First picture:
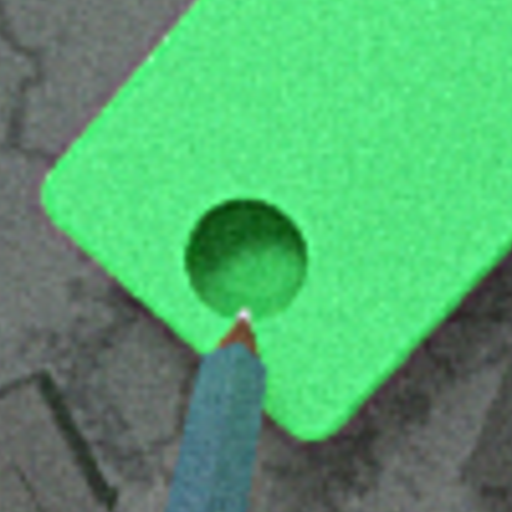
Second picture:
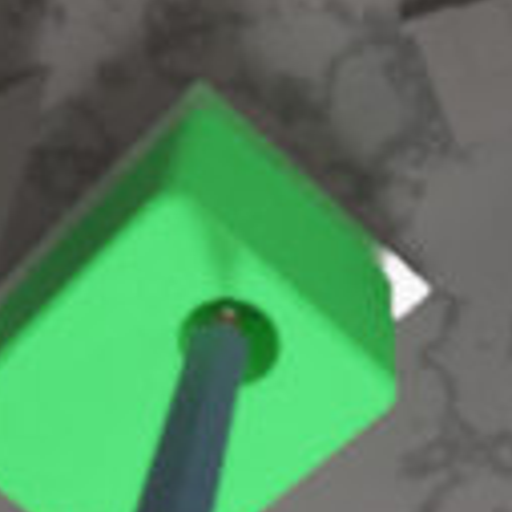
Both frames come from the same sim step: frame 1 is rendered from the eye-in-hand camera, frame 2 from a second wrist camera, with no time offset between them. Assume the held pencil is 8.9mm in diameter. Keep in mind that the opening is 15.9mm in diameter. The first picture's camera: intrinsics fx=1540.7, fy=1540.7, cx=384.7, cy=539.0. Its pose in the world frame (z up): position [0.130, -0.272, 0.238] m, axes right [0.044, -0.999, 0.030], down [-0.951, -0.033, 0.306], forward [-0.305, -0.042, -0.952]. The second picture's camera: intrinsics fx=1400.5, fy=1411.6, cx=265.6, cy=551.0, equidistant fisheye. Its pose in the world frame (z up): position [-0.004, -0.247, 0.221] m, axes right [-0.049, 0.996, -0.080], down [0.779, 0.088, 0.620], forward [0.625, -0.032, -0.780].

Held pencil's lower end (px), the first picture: [245, 313]
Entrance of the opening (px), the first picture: [246, 260]
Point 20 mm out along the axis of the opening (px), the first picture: [236, 283]
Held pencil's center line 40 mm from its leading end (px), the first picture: [216, 459]
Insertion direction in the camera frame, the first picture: [-0.03, -0.31, 0.95]
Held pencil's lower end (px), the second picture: [228, 312]
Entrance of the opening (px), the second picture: [228, 343]
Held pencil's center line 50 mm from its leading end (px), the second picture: [195, 433]
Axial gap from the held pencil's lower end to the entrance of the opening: 2 mm
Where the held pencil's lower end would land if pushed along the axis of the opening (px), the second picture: [229, 305]
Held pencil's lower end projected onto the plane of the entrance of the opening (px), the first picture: [246, 310]

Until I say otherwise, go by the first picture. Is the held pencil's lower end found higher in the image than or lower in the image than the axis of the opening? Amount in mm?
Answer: Lower, 6 mm

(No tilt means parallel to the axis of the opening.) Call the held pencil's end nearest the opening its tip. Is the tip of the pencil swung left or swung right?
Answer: It's swung right.

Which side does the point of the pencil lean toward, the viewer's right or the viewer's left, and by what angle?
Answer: The viewer's right, 2°

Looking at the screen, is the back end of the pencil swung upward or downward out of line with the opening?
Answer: downward

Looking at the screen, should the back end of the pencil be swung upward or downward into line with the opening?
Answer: upward
